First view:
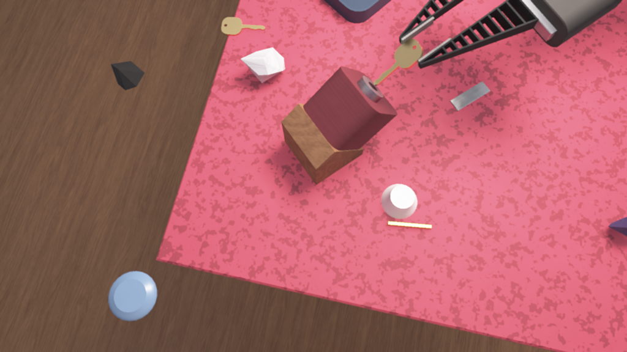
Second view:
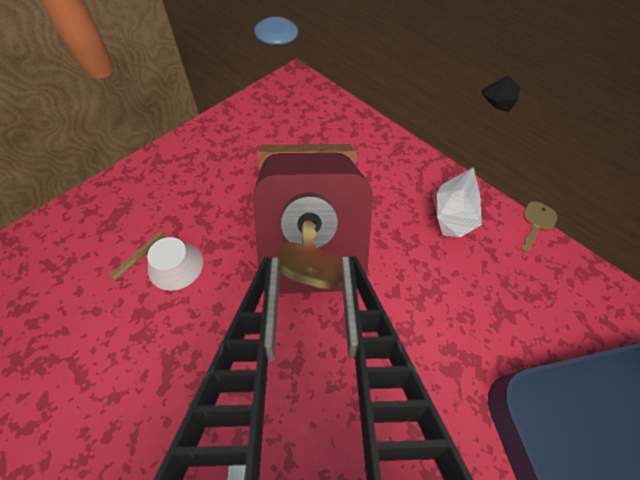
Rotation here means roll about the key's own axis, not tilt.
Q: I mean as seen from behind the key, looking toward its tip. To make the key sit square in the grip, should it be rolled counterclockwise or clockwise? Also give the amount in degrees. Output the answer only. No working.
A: 18.9 deg counterclockwise
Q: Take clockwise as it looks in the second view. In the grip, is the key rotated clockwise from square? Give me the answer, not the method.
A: yes
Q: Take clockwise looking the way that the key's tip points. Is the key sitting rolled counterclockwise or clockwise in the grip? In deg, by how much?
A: 18.9 deg clockwise
